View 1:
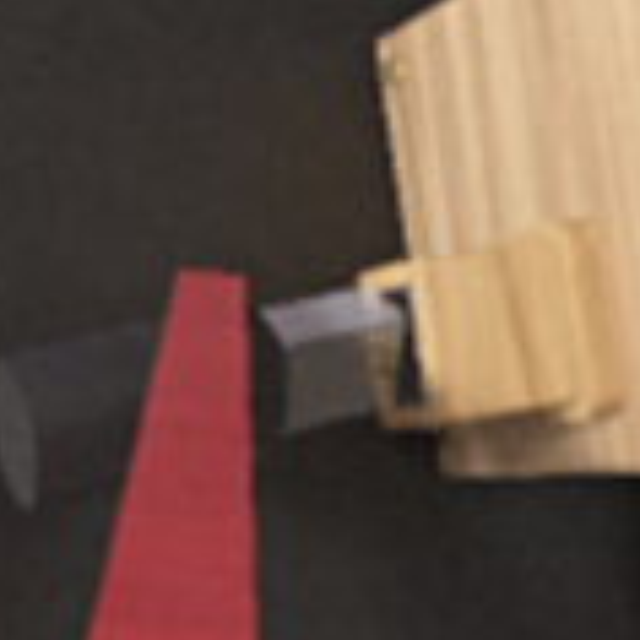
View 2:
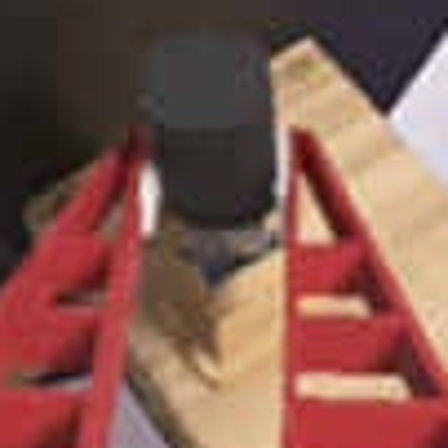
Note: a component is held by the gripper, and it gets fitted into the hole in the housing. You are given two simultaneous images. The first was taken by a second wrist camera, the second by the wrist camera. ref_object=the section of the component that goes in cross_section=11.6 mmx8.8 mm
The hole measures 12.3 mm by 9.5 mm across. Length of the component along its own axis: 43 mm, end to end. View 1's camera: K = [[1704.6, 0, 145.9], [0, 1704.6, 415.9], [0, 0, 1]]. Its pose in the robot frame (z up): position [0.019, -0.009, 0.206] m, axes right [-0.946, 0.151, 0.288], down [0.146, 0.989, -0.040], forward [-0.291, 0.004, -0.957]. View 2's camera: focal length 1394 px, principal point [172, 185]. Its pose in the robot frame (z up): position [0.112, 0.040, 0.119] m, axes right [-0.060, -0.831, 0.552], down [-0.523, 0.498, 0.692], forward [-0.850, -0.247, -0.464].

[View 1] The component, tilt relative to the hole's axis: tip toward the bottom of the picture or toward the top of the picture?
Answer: Up
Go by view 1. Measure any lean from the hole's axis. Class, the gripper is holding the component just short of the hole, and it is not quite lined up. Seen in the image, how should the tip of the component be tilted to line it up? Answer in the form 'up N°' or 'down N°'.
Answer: down 5°
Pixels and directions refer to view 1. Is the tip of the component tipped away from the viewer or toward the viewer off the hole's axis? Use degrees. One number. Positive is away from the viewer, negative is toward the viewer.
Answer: 3
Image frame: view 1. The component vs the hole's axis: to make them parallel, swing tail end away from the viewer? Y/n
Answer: Yes
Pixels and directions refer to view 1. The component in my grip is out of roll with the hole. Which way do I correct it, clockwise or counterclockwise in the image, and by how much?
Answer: Counterclockwise, by 37°.
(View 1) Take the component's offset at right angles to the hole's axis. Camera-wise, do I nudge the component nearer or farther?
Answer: nearer
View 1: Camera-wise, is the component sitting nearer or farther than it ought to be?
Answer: farther
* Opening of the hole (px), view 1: [403, 346]
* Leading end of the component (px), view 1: [384, 345]
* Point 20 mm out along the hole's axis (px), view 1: [232, 371]
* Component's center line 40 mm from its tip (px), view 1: [42, 427]
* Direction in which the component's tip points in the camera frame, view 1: [0.91, -0.22, 0.34]
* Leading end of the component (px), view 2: [228, 234]
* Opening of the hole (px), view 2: [232, 248]
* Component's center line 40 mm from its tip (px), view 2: [208, 93]
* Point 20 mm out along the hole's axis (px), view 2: [228, 174]
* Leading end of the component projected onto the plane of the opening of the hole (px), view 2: [228, 239]
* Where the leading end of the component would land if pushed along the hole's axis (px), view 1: [396, 344]
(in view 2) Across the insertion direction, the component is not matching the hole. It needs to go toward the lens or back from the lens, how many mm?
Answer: Toward the lens, 1.5 mm.
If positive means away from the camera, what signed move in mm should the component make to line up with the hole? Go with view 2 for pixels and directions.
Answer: -1.5 mm
